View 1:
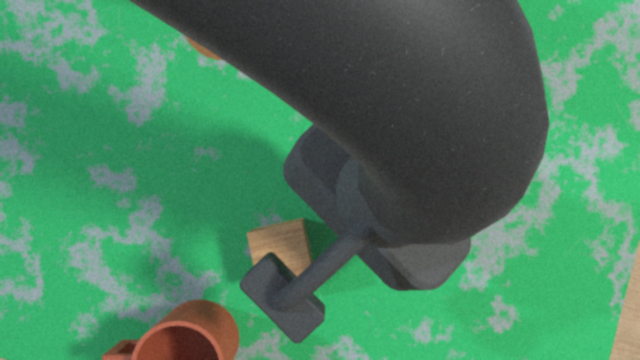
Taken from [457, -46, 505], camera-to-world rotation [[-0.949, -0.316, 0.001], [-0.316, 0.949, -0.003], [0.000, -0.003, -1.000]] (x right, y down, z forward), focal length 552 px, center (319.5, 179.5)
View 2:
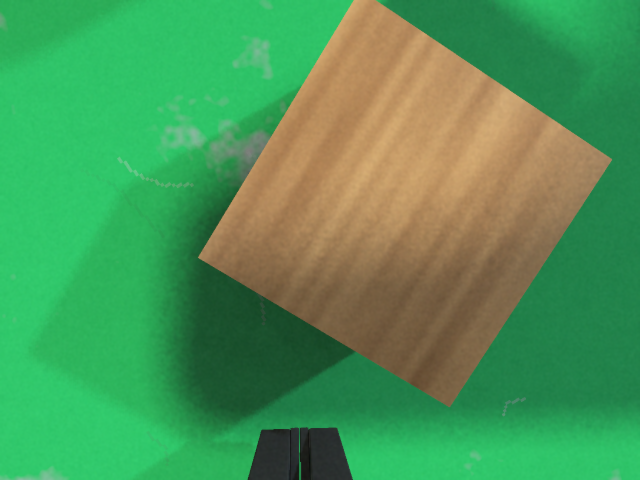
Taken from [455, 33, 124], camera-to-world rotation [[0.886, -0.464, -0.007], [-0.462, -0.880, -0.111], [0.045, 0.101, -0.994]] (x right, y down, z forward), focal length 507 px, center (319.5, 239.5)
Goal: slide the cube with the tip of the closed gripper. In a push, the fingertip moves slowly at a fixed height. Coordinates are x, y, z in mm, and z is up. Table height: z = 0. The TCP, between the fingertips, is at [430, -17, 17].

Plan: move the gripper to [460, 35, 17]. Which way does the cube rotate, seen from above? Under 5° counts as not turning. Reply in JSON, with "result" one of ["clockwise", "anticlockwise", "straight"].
{"result": "clockwise"}

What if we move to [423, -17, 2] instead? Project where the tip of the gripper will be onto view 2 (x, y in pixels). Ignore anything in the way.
[273, 426]

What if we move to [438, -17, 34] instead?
[340, 465]
